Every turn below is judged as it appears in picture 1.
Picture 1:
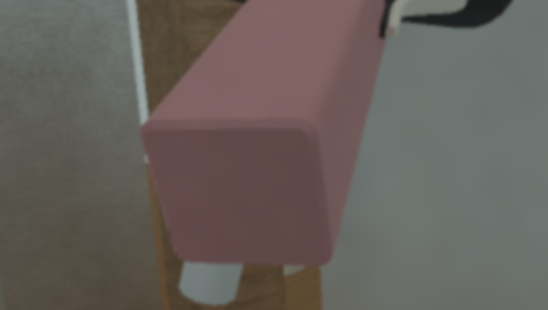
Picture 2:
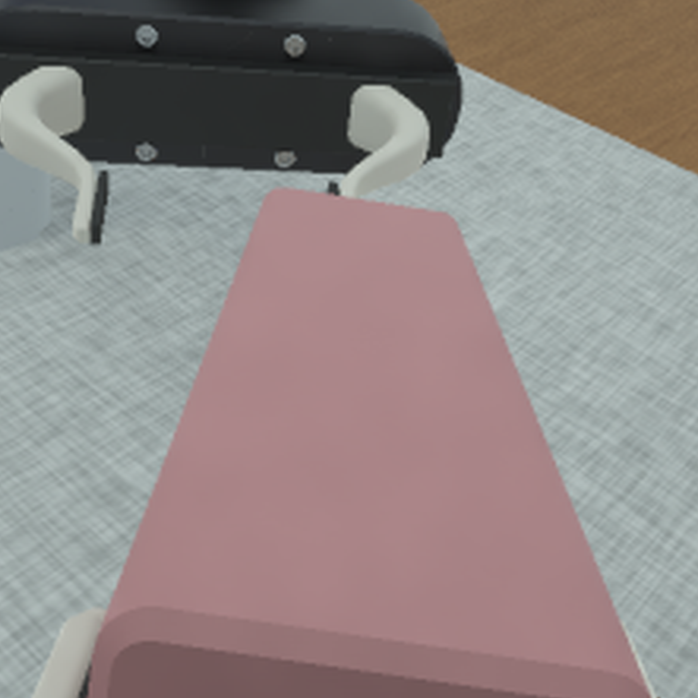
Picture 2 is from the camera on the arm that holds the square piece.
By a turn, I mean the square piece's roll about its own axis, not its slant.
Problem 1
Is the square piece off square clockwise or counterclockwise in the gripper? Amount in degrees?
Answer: 9° counterclockwise
